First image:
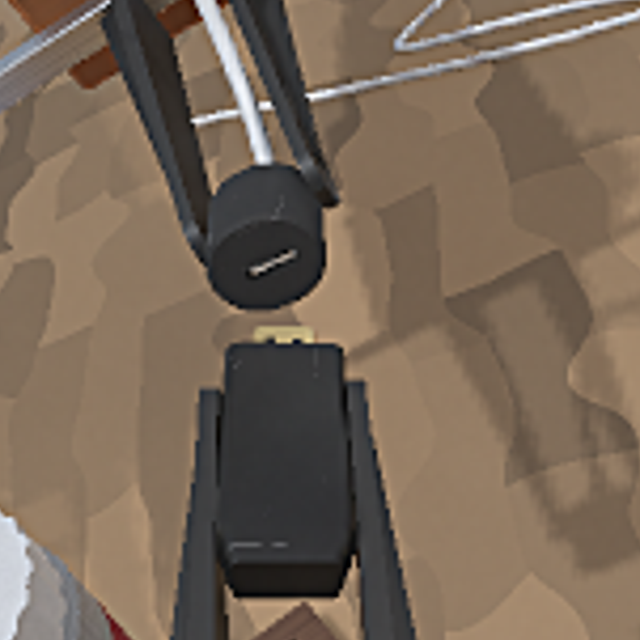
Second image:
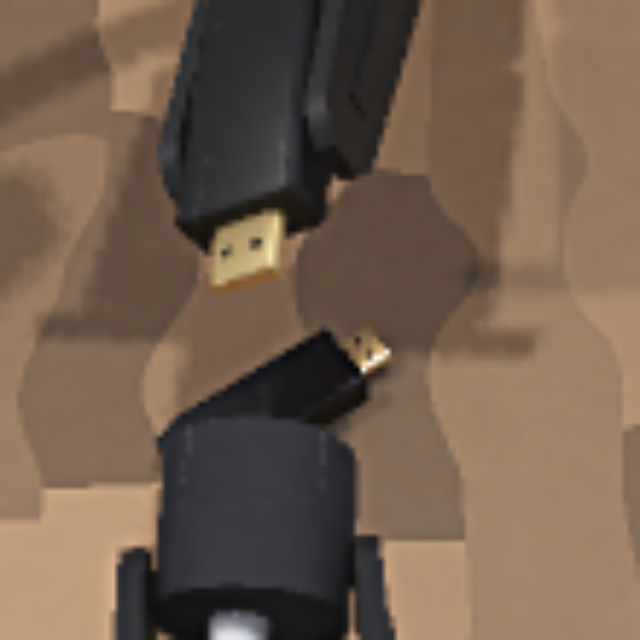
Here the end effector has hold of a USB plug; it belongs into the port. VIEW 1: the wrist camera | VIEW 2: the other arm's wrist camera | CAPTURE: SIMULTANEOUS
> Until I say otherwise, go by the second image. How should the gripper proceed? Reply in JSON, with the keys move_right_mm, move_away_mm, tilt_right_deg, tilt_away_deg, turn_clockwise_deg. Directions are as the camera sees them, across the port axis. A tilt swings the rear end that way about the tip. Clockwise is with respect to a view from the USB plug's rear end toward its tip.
{"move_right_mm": 2.0, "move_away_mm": 0.3, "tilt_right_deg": 0, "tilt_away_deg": 0, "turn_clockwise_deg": -30}
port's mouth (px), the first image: [272, 265]
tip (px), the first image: [284, 333]
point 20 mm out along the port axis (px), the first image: [273, 344]
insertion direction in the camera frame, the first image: [-0.06, -0.60, 0.80]
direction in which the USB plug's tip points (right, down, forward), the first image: [-0.05, -0.60, 0.80]
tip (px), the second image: [245, 282]
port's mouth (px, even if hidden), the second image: [251, 457]
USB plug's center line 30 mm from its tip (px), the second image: [267, 54]
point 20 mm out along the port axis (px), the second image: [265, 279]
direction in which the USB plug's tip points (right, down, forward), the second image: [-0.05, 0.90, -0.43]
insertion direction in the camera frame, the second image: [-0.04, 0.90, -0.43]
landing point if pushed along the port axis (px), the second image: [230, 454]
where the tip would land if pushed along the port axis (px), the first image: [282, 257]
